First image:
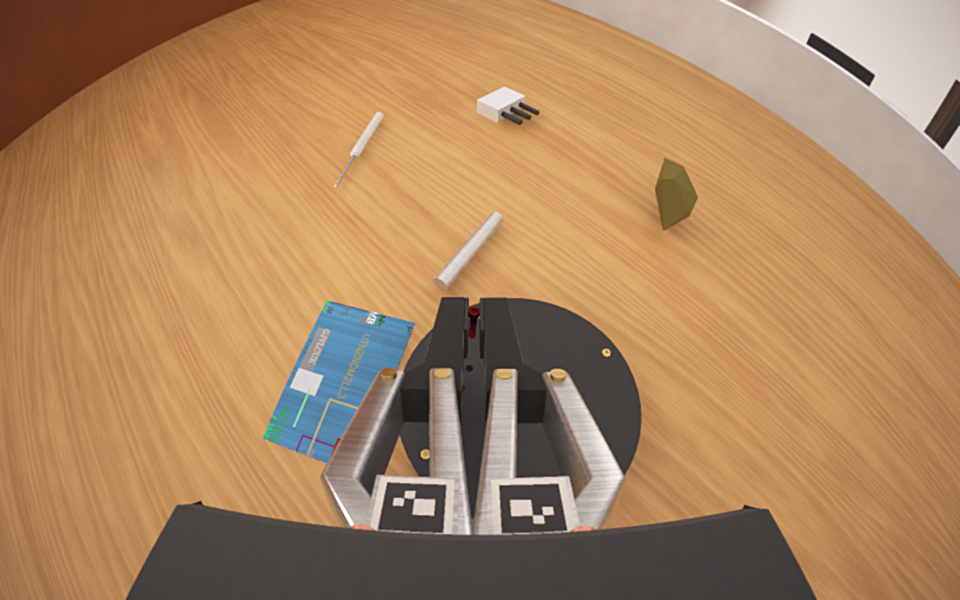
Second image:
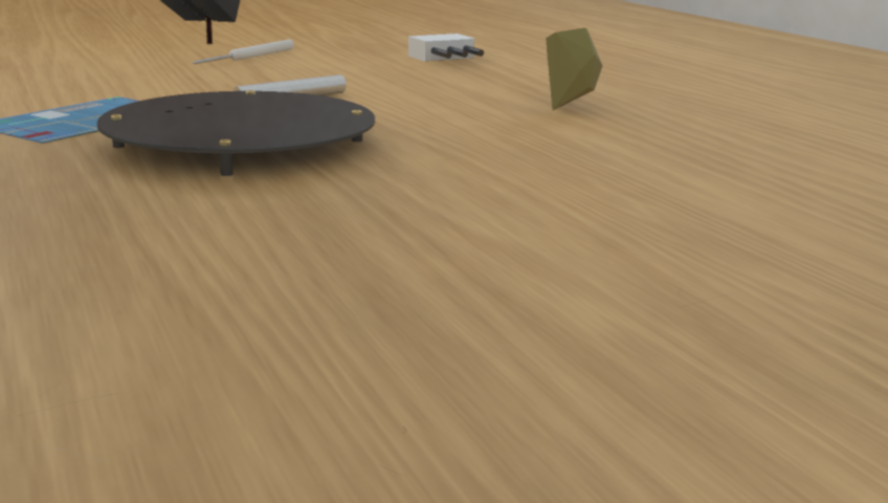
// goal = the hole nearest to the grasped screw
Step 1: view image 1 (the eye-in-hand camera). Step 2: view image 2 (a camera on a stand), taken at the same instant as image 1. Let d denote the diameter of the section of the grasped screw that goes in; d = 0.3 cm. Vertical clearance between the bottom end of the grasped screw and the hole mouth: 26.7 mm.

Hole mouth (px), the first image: (469, 368)
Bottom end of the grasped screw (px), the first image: (472, 336)
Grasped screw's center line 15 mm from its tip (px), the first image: (473, 317)
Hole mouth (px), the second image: (208, 104)
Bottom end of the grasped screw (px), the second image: (209, 43)
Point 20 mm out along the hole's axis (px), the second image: (206, 59)
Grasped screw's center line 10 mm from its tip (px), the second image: (208, 21)
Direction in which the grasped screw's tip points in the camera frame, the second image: [-0.03, 0.94, 0.33]
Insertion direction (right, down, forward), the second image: [-0.02, 0.94, 0.33]
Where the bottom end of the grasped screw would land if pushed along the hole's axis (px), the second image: (212, 103)
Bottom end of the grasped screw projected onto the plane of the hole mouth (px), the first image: (470, 363)
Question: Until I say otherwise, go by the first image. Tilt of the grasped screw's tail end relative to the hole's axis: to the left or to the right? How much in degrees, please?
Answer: Right, 0.6 deg
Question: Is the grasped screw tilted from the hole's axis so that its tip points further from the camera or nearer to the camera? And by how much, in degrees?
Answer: Nearer, 0.1 deg
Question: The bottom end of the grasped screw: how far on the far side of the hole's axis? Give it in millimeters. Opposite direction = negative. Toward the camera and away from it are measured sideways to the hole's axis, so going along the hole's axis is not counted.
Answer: 3
